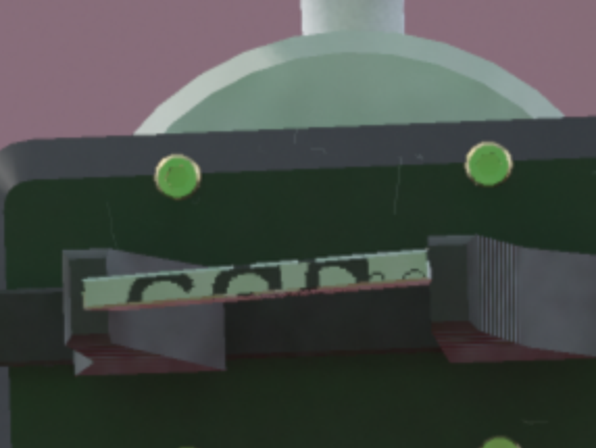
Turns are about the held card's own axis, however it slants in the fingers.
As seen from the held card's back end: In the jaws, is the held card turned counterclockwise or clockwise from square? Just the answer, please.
clockwise
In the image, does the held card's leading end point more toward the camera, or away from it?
toward
